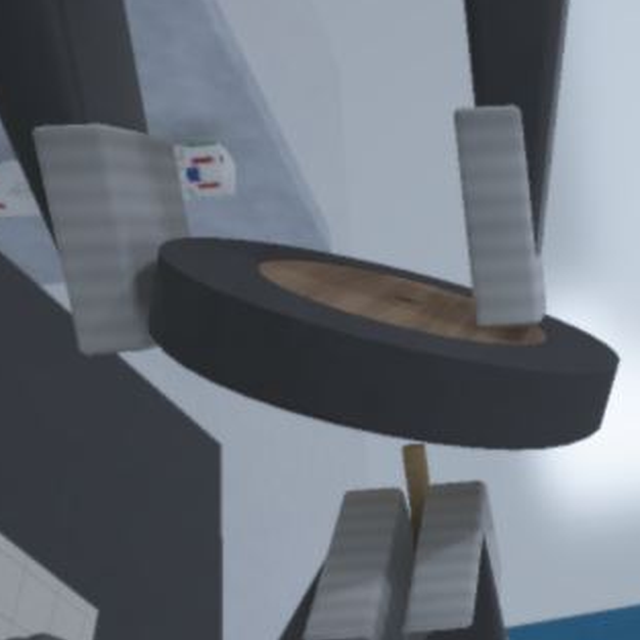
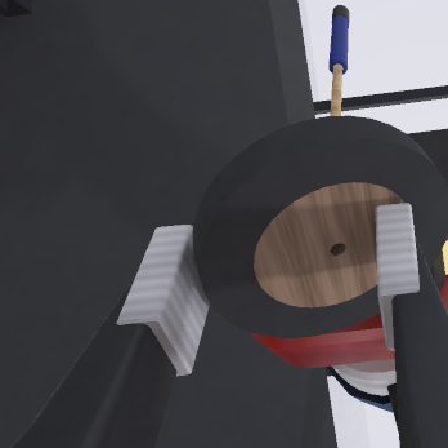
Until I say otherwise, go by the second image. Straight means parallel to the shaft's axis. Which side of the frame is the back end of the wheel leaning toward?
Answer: Right

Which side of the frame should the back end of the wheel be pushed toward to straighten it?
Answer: Left

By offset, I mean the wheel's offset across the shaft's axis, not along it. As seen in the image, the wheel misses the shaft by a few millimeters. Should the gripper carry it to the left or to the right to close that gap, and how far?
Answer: To the right, 1.1 mm
